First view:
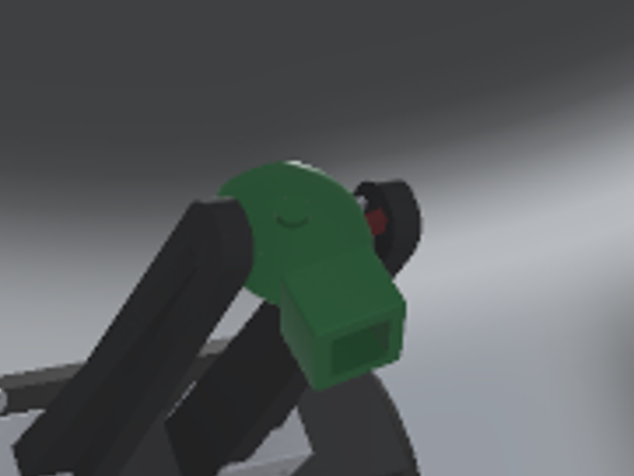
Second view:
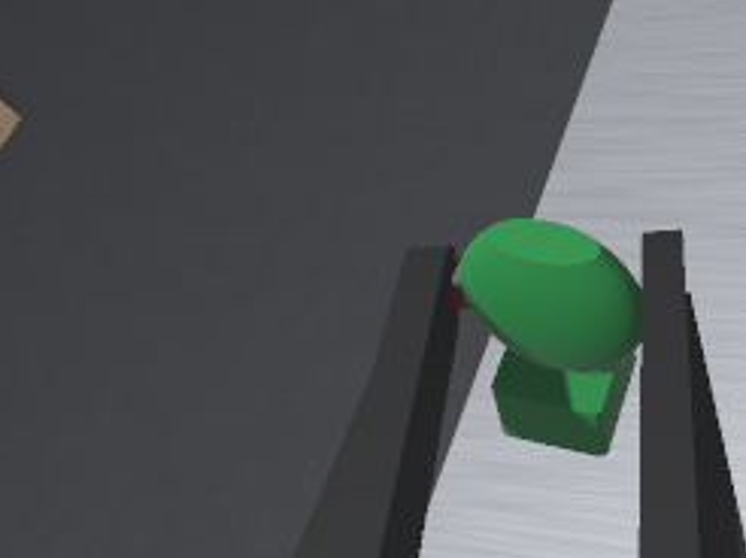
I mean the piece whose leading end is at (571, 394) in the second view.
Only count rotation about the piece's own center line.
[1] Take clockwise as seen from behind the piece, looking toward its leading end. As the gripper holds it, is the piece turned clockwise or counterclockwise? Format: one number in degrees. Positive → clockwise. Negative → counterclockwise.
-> 17
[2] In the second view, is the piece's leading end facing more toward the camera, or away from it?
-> Away
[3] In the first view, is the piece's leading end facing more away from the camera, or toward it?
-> Toward
